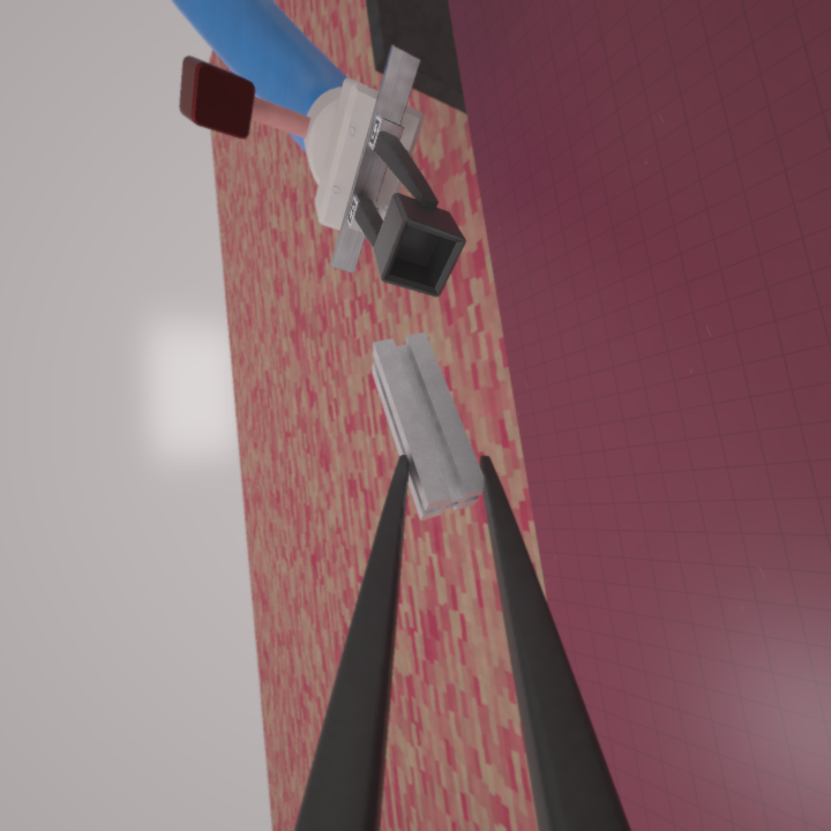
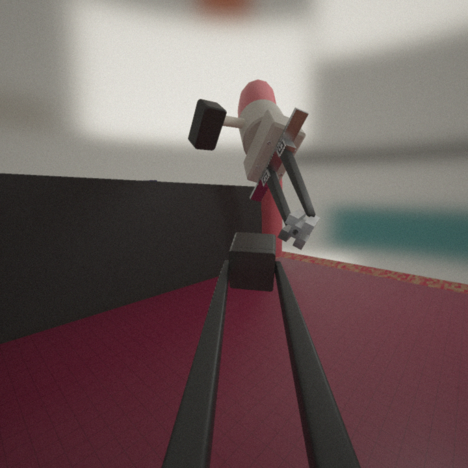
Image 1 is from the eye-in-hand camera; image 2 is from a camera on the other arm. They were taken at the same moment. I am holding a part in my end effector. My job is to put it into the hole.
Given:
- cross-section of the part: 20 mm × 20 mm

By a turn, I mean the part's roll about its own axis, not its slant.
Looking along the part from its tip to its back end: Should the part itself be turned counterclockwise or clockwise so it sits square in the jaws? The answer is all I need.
clockwise
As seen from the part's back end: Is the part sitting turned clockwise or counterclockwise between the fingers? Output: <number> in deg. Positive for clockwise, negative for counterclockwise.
8
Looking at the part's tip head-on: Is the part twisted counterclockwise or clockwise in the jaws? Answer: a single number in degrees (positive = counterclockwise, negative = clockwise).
8
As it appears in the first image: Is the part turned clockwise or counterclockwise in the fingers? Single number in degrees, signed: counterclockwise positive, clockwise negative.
-8
